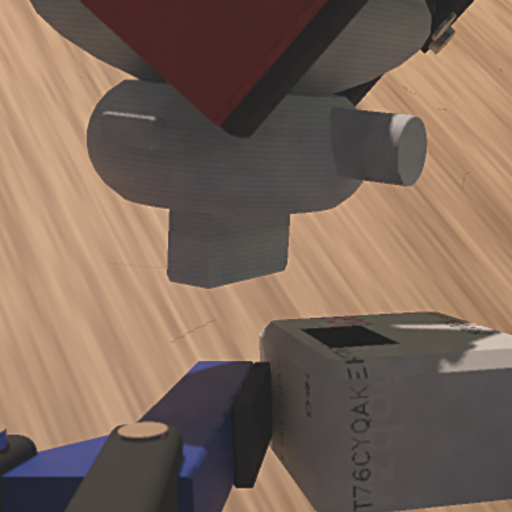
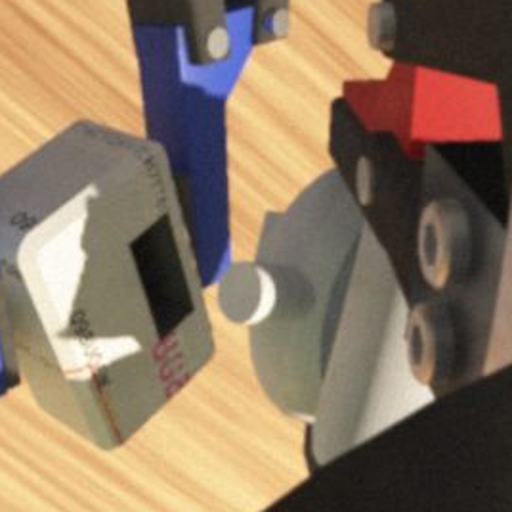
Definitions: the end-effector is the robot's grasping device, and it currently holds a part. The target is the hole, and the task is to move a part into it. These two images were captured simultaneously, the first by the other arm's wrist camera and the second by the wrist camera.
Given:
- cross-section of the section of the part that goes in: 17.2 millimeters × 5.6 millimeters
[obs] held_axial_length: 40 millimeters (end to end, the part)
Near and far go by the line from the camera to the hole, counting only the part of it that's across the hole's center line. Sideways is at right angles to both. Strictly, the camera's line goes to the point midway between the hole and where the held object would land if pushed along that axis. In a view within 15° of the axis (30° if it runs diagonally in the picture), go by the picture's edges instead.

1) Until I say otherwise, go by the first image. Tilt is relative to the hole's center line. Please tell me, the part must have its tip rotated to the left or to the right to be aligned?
To the right.

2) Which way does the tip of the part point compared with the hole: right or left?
Left

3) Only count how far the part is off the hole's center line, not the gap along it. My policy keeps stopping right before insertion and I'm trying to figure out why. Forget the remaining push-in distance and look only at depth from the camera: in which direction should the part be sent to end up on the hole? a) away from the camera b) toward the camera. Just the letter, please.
b

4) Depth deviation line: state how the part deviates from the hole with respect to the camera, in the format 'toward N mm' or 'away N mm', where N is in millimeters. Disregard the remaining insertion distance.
away 2.7 mm

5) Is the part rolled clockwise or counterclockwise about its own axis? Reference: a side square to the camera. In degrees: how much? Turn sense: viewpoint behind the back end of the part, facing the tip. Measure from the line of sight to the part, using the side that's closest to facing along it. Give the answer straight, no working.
Clockwise, 33.2°

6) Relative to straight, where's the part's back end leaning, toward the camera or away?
It's leaning toward the camera.

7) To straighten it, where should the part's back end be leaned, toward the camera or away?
It should be leaned away from the camera.

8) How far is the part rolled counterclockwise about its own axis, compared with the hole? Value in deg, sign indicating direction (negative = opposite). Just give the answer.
-40.4

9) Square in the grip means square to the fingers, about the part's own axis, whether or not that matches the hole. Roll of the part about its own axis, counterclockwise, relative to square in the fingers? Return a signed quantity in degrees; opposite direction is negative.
-21.9
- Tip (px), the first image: (229, 275)
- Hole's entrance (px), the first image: (346, 335)
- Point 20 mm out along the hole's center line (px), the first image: (341, 166)
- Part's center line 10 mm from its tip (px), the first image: (233, 192)
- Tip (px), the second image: (264, 266)
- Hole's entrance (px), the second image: (163, 279)
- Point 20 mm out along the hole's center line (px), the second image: (273, 328)
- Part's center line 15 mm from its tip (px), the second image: (340, 293)
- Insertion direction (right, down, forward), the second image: [-0.69, -0.17, 0.70]
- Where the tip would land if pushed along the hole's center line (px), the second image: (226, 251)
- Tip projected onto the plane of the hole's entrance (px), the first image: (232, 337)
